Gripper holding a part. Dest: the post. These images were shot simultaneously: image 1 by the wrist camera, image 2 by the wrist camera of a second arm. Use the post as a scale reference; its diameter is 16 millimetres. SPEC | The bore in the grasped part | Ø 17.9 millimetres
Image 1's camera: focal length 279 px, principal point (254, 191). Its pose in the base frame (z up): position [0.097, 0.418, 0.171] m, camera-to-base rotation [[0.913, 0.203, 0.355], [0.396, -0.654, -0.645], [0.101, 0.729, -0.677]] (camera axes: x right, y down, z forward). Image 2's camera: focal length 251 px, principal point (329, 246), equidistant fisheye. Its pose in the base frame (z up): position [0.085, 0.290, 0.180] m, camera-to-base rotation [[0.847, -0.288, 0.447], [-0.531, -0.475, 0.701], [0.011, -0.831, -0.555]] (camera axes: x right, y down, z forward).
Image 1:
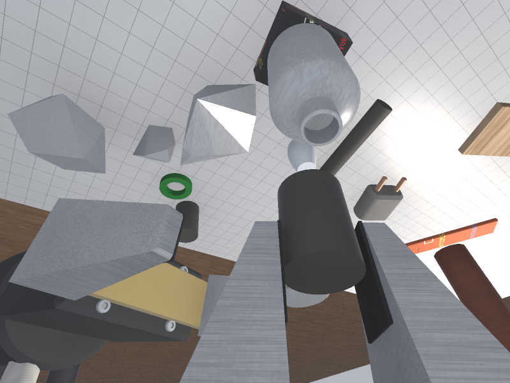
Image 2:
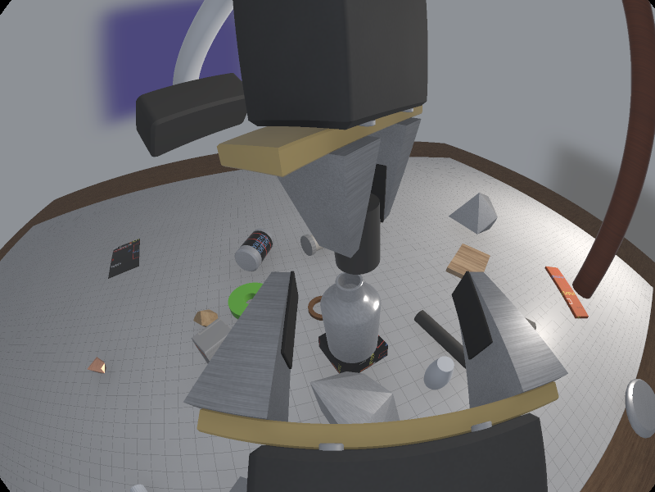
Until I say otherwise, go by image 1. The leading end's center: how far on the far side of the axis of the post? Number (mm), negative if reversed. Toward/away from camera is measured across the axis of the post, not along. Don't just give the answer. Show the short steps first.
Image 1: leading end at (308, 193), post at (321, 129)
Image 2: leading end at (357, 259), post at (349, 280)
Let g be the gap along the axis, d the offset away from image 1's camera, and s the offset to the right in image 1
s ≈ -9.1 mm
In image 1 it looks 19.2 mm out along the axis: 0.55 g + 0.83 d + 0.06 s = 19.2
In image 2 it looks 9.5 mm out along the axis: 0.7 g - 0.19 d + 0.69 s = 9.5
Solving: g = 24.6 mm, d = 7.5 mm
Answer: +7.5
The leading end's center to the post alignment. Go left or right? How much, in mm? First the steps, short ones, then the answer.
Leading end at (308, 193), post at (321, 129)
Gap along the axis ≈ 24.5 mm
Pushed straight on, it lands at (301, 150)
Its miss has a component of 24.0 px left
Scale that way ≈ 2.64 px/mm
Offset = 24.0 / 2.64 = 9.1 mm
Answer: Right, 9.1 mm
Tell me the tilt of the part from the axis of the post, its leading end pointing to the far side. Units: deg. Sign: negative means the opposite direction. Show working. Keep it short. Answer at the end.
If it were straight, the part would be seen about 45° from end-on
It's seen about 44° from end-on
Its rear end leans 45 - 44 = 1° to the near side, so its leading end points to the far side
Answer: +1
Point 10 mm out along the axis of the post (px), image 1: (325, 144)
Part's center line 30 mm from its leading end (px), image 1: (322, 272)
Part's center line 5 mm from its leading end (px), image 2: (357, 251)
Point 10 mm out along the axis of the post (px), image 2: (348, 267)
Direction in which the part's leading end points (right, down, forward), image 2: [0.12, 0.79, 0.60]
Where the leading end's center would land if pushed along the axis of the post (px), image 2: (358, 293)
